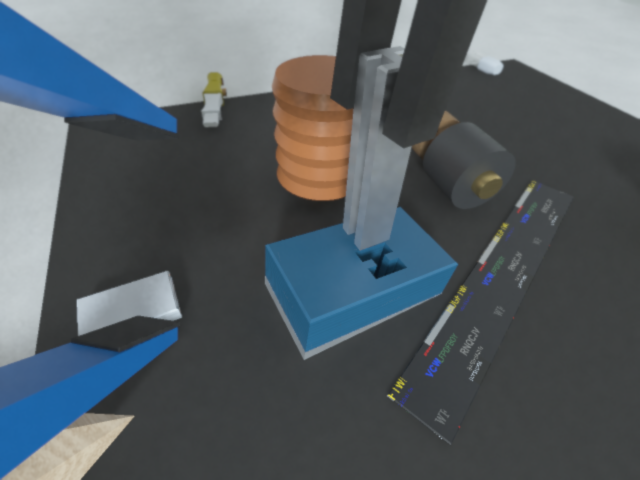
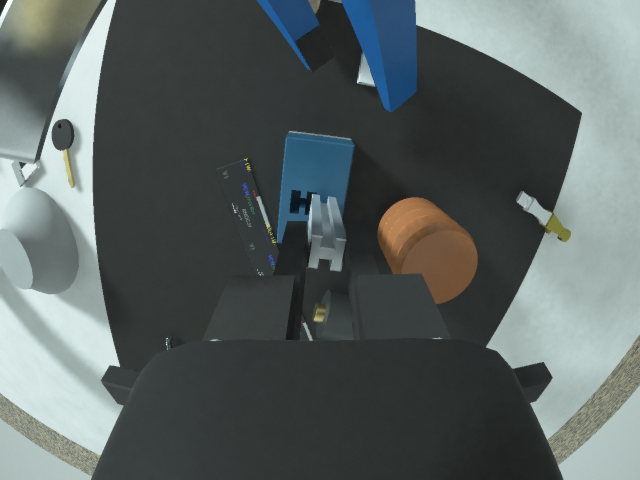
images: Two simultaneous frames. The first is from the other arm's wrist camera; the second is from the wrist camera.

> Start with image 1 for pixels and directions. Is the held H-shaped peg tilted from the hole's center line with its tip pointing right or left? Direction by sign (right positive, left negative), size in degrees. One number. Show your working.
Tip at [365, 234]
50 mm back along its center line: [384, 118]
If it were straight, that would be at [398, 115]
The difference has a component of 11.7 px left
At about 3.35 px/mm, that's 11.7 / 3.35 = 3.5 mm
Its back end leans asin(3.5 / 50) = 4° that way, so its tip points right
Final answer: 4
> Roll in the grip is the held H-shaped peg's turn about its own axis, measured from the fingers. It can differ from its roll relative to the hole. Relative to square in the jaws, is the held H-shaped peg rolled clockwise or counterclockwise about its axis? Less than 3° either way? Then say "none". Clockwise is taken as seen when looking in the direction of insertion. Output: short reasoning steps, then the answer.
Across its tip, its midline runs from [352, 239] to [378, 229]
Square in the fingers, that would run from [353, 241] to [376, 228]
So it's rolled about 10° clockwise
Final answer: Clockwise
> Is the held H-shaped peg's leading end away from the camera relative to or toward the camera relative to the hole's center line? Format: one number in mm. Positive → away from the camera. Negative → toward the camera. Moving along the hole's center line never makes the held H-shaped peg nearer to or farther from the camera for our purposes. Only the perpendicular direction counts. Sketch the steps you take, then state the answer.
Image 1: tip at [365, 234], hole at [380, 259]
Image 2: tip at [322, 206], hole at [302, 203]
Let g be the gap along the axis, d the offset away from image 1's camera, and s the offset to the right in image 1
s ≈ -8.6 mm
In image 1 it looks 7.7 mm out along the axis: 0.71 g + 0.7 d + 0.03 s = 7.7
In image 2 it looks 11.4 mm across the axis (right is positive): 0.69 d - 0.72 s = 11.4
Solving: g = 3.8 mm, d = 7.5 mm
Final answer: 7.5
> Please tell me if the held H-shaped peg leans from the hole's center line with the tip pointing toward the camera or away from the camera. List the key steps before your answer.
If it were straight, the held H-shaped peg would be seen about 48° from end-on
It's seen about 44° from end-on
Its back end leans 48 - 44 = 4° toward the camera, so its tip points away from the camera
Final answer: Away
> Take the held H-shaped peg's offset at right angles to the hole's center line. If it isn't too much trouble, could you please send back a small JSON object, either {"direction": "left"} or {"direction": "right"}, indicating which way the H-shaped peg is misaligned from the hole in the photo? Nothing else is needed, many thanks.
{"direction": "left"}
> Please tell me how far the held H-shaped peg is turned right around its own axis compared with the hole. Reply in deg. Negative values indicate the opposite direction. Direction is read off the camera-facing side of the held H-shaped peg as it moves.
-1
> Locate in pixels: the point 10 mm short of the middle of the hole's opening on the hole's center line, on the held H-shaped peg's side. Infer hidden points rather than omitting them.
[386, 241]
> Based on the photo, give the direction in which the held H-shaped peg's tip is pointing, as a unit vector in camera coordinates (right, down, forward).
[-0.02, 0.68, 0.74]
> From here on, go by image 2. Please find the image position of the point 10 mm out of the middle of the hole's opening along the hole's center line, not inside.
[302, 209]
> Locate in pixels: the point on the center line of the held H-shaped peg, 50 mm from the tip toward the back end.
[325, 237]
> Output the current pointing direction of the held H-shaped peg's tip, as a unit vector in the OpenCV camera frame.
[-0.02, -0.37, 0.93]
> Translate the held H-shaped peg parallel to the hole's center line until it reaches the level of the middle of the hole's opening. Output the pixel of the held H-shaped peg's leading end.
[322, 204]
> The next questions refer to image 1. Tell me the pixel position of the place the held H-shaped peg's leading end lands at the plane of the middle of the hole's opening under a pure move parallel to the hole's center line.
[363, 241]
